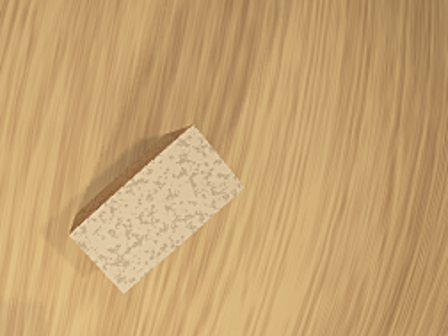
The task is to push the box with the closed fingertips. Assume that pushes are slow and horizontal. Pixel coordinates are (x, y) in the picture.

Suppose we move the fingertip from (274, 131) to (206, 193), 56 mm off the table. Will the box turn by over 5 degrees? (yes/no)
yes
